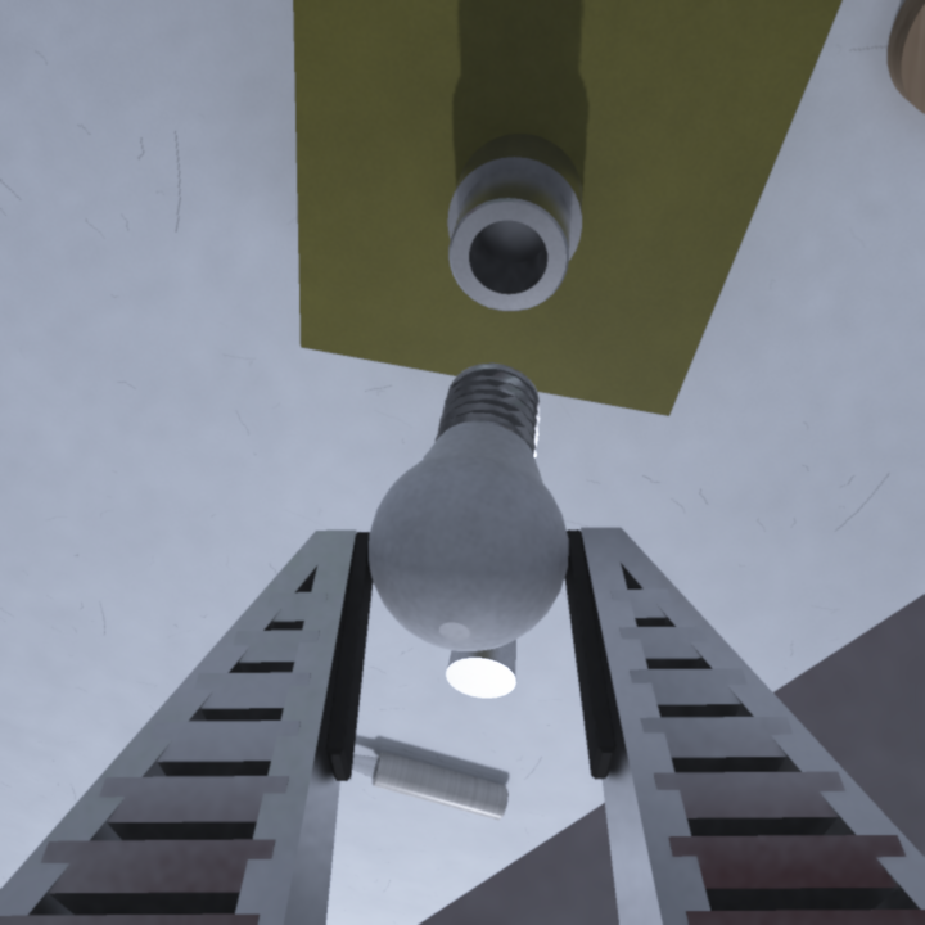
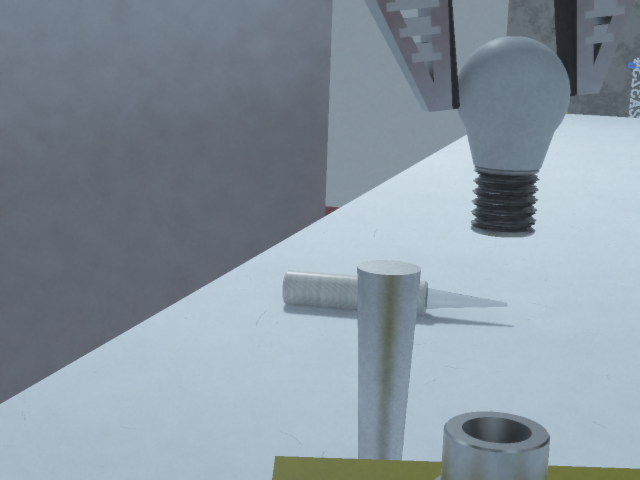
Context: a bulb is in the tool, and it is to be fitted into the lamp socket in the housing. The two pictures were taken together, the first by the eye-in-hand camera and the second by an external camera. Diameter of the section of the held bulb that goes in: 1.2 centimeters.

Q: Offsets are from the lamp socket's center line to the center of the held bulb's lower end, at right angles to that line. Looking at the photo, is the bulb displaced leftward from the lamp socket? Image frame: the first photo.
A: No
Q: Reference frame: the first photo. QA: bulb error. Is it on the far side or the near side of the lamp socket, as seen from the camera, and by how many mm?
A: Far side, 0.8 mm
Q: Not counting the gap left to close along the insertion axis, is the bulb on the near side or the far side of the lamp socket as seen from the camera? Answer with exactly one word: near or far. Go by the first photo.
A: far
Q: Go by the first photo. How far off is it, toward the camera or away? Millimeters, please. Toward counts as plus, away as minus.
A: -0.8 mm
